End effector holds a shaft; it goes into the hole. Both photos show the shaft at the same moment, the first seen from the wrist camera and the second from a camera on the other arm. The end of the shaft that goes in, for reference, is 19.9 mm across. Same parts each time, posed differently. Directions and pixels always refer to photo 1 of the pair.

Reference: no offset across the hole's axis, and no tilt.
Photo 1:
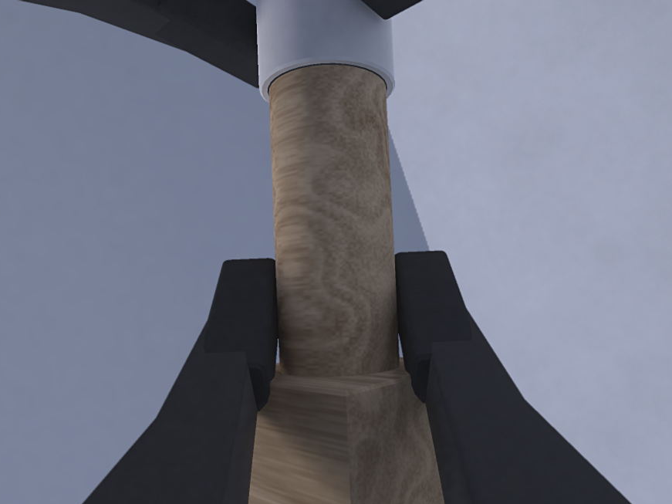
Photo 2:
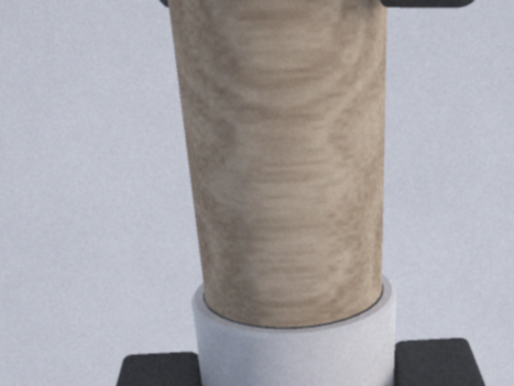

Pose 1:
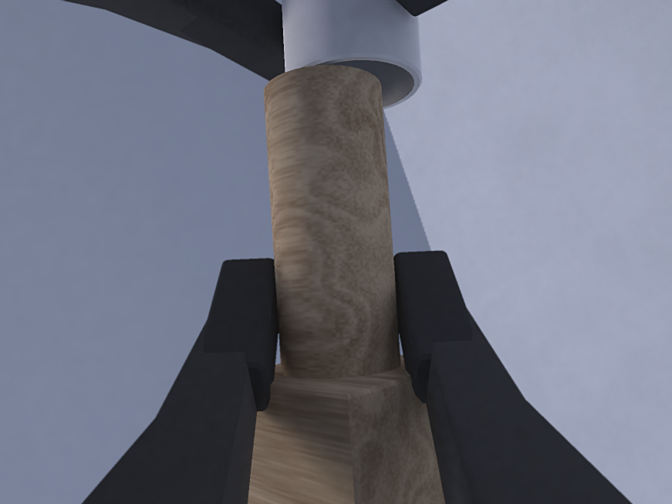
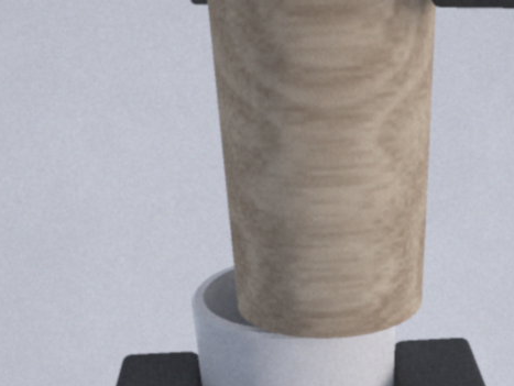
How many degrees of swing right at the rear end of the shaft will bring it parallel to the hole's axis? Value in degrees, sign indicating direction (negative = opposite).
-1
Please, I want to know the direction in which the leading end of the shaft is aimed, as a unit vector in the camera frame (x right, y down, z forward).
[-0.07, -1.00, 0.03]
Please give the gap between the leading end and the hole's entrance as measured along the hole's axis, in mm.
0 mm

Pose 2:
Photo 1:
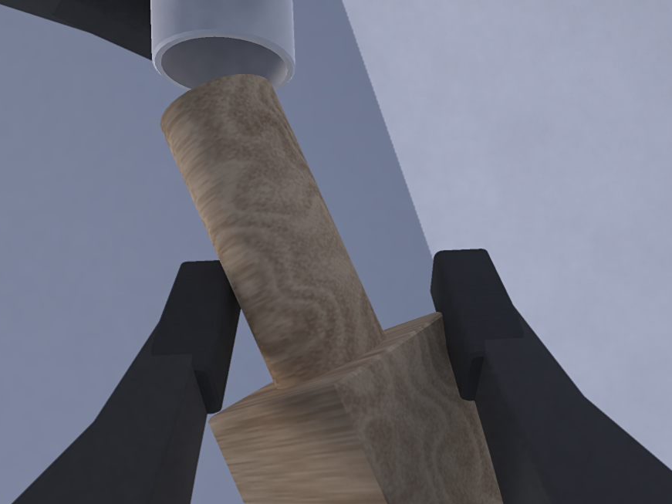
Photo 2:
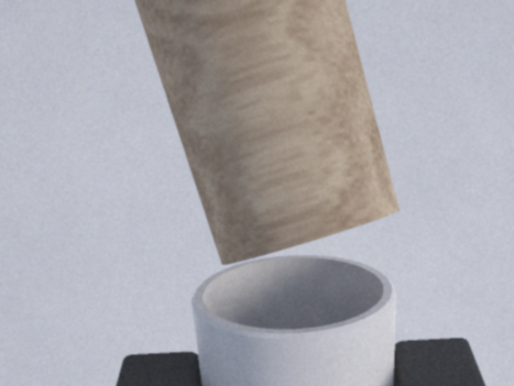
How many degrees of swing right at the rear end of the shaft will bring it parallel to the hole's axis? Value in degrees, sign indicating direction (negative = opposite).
-21
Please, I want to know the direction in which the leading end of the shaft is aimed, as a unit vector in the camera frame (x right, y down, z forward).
[-0.41, -0.91, 0.02]
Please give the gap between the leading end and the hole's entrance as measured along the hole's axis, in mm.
6 mm
